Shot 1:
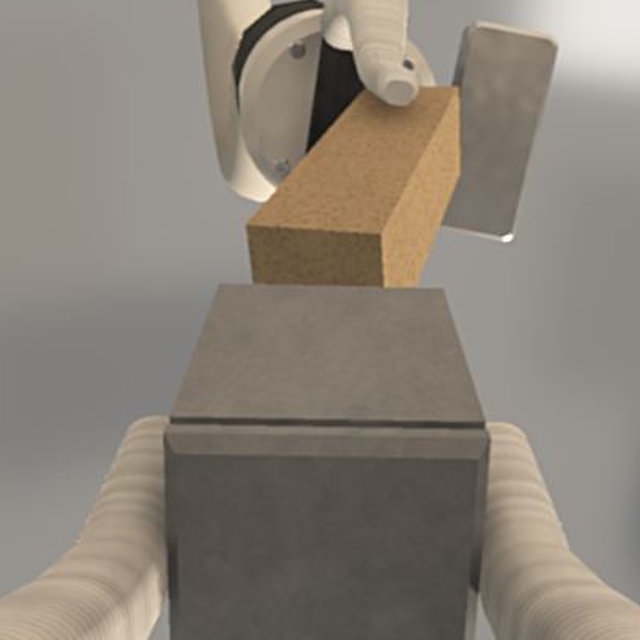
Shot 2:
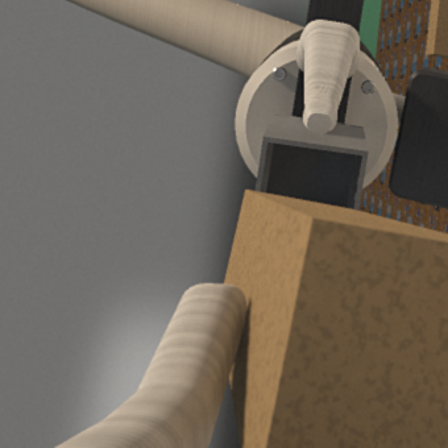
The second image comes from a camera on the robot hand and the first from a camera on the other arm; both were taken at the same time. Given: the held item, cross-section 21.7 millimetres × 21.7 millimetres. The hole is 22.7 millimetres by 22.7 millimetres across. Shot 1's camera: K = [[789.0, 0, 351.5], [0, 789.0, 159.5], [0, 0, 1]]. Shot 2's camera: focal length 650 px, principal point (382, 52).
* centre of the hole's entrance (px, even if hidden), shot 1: (329, 386)
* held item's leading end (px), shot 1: (317, 291)
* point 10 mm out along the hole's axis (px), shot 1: (330, 346)
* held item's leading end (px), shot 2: (289, 257)
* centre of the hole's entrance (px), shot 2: (308, 195)
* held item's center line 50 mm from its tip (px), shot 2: (348, 313)
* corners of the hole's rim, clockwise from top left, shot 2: (267, 142), (362, 155), (347, 246), (253, 234)
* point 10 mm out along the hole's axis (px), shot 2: (306, 209)
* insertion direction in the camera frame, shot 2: [-0.07, -0.09, 0.99]
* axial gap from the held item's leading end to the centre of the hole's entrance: 32.1 mm
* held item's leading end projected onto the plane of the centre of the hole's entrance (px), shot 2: (298, 202)
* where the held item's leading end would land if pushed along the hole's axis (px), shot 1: (309, 401)

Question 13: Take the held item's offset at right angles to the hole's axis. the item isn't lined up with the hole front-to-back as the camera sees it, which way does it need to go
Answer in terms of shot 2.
forward, toward the camera

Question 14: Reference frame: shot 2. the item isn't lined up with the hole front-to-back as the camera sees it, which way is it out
back, away from the camera

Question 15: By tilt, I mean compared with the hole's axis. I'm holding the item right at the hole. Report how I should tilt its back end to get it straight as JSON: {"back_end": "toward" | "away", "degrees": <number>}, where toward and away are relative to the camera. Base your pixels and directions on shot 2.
{"back_end": "away", "degrees": 17}

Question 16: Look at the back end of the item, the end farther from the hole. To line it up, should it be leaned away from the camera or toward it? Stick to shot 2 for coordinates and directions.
Away

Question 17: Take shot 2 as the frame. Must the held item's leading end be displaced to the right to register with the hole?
yes

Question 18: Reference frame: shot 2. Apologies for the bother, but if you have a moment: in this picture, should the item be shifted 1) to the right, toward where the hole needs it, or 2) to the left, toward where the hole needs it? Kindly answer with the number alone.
1

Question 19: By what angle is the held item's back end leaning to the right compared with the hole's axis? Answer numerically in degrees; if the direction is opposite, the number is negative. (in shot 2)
9

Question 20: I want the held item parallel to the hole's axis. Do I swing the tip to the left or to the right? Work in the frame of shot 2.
right

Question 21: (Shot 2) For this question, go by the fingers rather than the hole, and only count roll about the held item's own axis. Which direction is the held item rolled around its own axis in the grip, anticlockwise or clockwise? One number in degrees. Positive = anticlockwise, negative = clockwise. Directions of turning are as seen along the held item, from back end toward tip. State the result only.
-9

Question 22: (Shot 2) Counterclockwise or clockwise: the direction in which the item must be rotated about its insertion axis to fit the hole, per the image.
counterclockwise

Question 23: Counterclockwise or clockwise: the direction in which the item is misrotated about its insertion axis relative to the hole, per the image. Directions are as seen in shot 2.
clockwise

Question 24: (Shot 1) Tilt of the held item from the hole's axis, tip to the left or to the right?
left

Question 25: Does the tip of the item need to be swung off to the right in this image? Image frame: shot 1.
Yes.
